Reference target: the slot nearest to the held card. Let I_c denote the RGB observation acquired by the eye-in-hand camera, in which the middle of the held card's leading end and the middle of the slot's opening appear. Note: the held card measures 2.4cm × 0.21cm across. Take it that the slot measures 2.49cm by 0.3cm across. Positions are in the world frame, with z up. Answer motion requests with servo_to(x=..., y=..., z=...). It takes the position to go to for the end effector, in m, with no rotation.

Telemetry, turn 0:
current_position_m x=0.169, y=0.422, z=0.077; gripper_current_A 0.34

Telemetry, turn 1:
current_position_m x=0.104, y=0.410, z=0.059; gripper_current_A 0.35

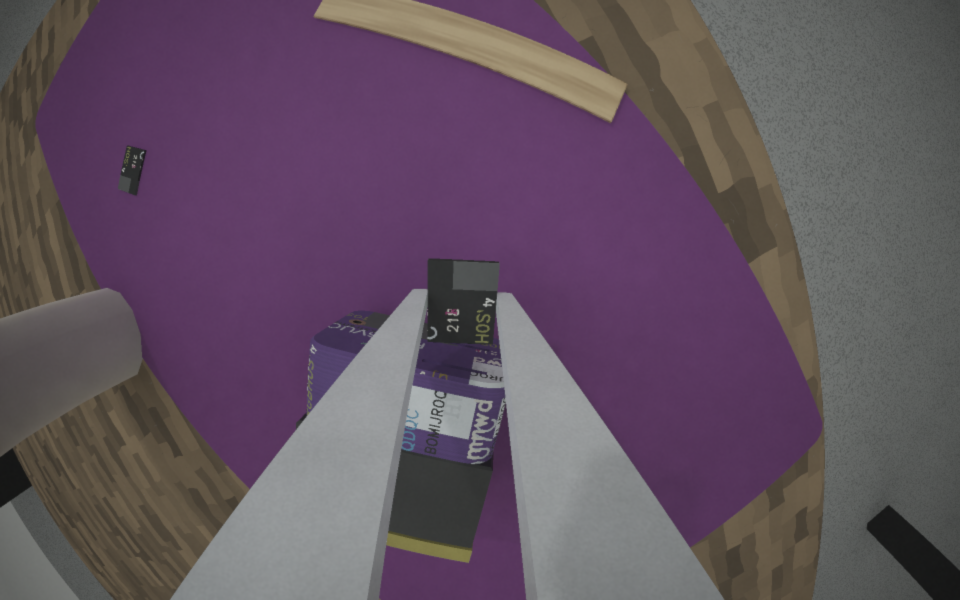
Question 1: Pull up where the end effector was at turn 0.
x=0.169, y=0.422, z=0.077

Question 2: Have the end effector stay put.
servo_to(x=0.104, y=0.410, z=0.059)
